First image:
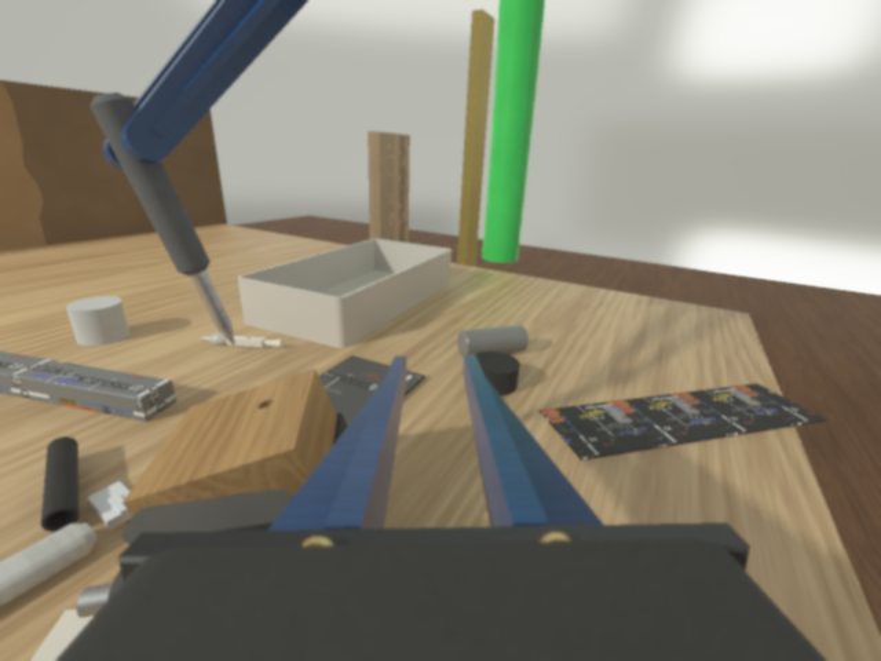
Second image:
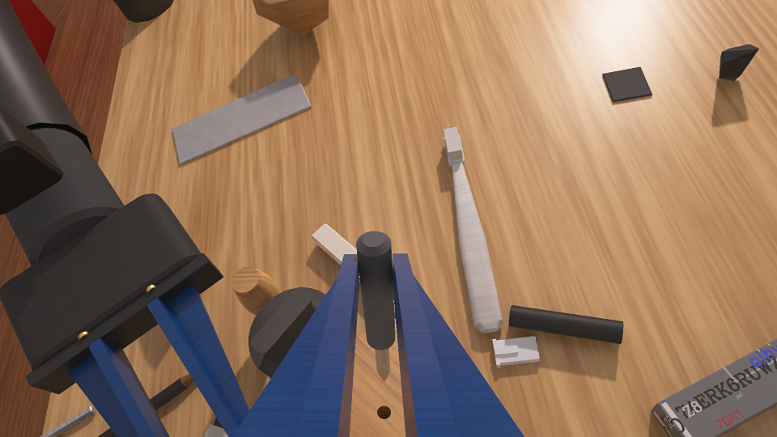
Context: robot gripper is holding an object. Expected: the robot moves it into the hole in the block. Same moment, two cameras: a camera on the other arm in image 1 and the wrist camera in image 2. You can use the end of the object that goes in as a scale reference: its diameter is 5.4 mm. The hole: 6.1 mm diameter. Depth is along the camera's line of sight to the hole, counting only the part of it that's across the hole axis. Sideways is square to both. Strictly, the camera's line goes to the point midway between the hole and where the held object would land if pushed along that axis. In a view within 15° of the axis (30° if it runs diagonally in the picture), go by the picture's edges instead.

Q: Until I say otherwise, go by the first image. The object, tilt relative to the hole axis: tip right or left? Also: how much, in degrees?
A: 1° left
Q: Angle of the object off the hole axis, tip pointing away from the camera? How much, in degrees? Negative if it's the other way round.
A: 2
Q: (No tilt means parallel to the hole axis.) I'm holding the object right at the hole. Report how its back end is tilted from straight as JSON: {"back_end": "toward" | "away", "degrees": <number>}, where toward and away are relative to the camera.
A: {"back_end": "toward", "degrees": 2}
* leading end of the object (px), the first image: (234, 344)
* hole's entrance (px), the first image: (265, 403)
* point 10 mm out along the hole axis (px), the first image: (254, 383)
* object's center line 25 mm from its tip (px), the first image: (202, 282)
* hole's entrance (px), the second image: (384, 412)
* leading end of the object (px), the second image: (384, 380)
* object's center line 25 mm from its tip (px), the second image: (381, 346)
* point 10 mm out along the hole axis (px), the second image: (384, 401)
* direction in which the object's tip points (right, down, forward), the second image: [0.04, 0.71, 0.70]
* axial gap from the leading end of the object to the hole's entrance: 27.1 mm
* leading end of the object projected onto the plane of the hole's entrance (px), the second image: (384, 412)
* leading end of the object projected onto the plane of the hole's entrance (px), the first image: (265, 403)
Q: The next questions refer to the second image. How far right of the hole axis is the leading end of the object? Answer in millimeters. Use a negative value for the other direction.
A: 0.0
